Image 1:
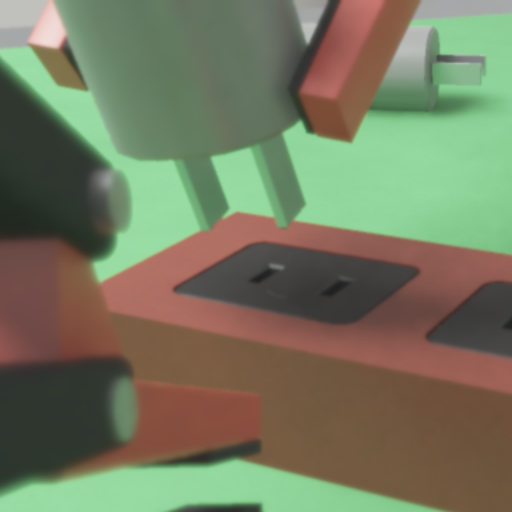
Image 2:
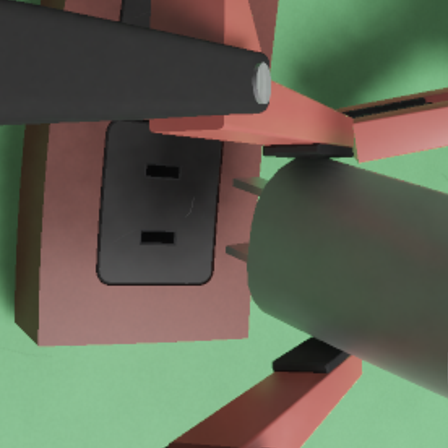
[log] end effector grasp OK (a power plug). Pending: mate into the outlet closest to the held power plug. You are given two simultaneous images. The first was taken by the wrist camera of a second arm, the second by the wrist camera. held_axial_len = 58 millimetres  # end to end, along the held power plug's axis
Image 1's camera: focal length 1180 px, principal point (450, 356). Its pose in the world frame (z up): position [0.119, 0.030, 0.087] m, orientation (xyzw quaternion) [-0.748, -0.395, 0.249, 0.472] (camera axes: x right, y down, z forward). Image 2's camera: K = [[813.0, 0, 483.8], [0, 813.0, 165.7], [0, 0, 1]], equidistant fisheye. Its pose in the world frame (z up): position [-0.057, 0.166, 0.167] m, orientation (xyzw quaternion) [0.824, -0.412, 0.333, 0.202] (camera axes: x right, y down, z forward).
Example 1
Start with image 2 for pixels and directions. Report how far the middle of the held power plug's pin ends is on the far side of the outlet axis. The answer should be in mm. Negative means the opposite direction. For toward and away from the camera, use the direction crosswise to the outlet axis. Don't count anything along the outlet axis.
10.7
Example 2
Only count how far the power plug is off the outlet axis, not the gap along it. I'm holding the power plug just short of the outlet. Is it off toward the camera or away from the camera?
It's off away from the camera.
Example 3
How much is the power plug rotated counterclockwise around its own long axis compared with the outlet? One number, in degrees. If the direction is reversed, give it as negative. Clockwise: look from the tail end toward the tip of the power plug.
4
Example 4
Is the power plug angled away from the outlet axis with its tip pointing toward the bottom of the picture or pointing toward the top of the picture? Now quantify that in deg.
6° up
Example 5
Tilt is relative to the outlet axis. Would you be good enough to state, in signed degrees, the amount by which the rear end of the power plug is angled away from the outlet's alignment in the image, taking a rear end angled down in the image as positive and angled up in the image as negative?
+6°
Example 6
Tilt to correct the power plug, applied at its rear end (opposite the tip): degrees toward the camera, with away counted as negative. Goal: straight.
14°
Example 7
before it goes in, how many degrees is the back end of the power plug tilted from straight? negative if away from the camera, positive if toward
-14°
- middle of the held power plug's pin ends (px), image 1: (254, 220)
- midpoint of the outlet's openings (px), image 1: (299, 279)
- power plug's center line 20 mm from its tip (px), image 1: (206, 87)
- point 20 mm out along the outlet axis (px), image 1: (291, 152)
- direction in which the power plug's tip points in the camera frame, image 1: [0.23, 0.81, 0.54]
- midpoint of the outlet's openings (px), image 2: (160, 204)
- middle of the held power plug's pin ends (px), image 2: (240, 214)
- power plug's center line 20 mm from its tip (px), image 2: (316, 244)
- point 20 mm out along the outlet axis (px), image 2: (205, 215)
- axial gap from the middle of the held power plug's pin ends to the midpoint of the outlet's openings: 13.0 mm
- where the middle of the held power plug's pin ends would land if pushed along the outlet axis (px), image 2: (210, 207)
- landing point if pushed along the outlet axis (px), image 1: (260, 304)
